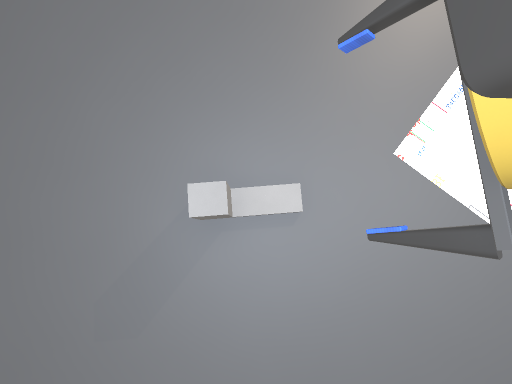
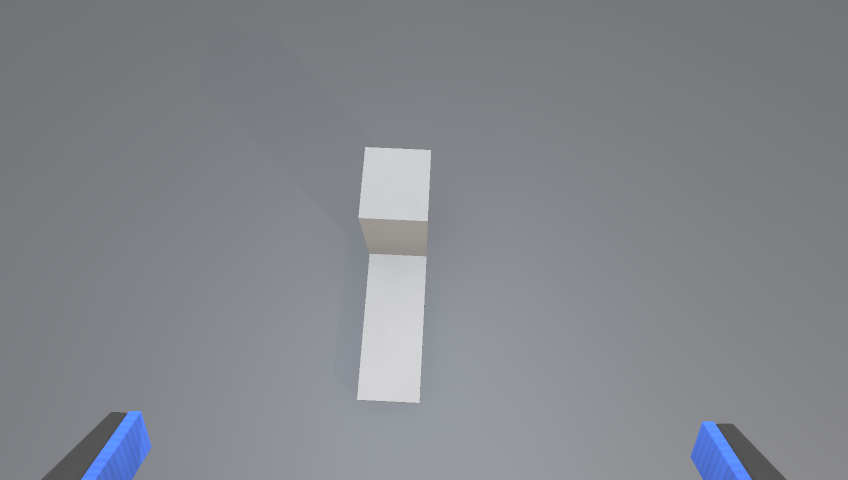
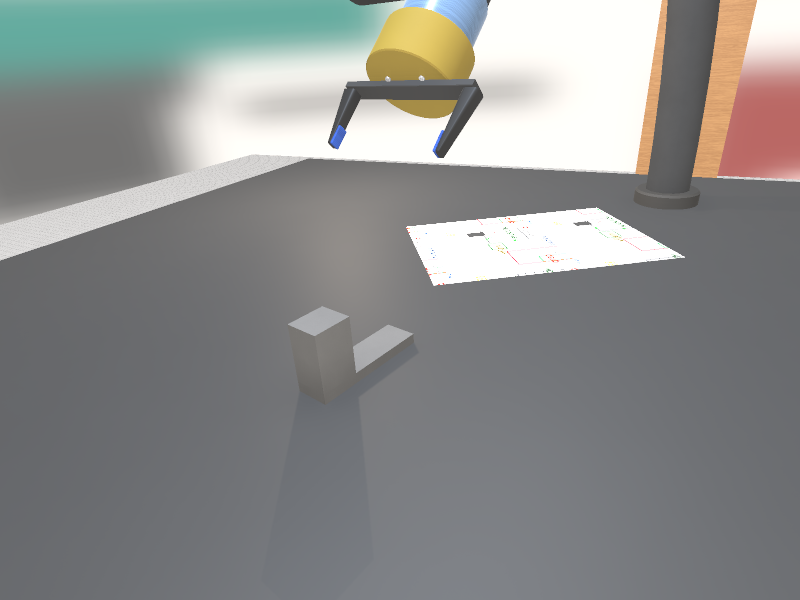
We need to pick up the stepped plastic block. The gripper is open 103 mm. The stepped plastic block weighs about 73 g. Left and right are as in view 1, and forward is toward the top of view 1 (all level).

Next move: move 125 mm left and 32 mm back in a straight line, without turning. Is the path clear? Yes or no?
Yes
